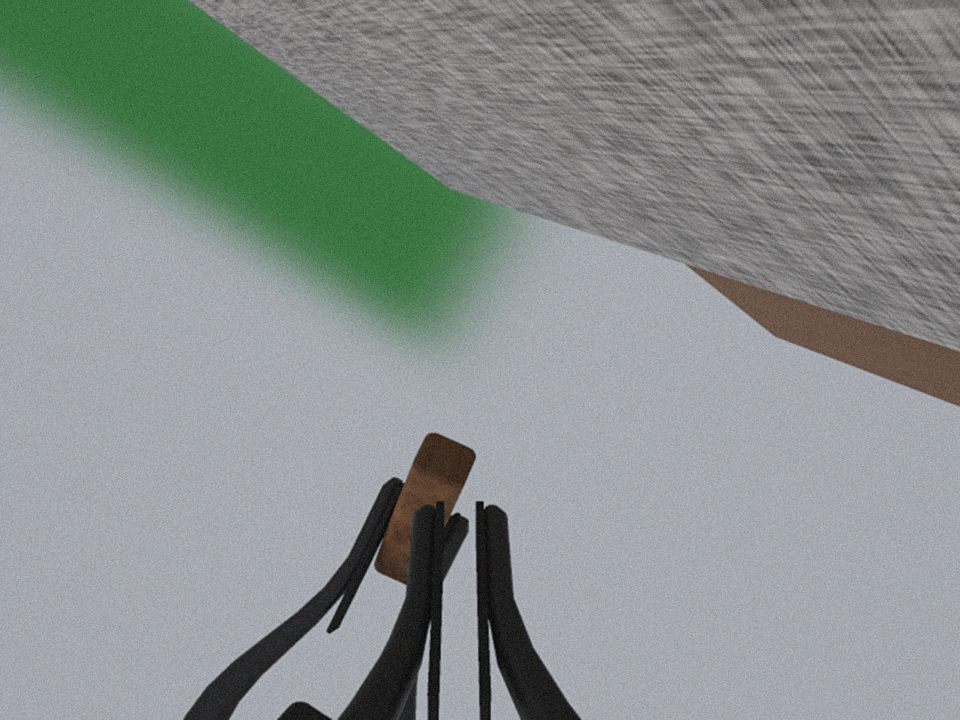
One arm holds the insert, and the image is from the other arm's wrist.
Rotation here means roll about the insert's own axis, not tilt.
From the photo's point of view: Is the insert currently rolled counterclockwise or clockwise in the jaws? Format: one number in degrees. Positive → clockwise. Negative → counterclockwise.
-12
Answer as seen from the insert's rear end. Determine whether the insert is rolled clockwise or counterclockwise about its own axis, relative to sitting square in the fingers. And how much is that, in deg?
12 degrees clockwise
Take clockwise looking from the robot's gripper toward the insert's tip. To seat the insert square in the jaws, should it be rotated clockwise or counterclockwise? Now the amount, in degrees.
12 degrees counterclockwise
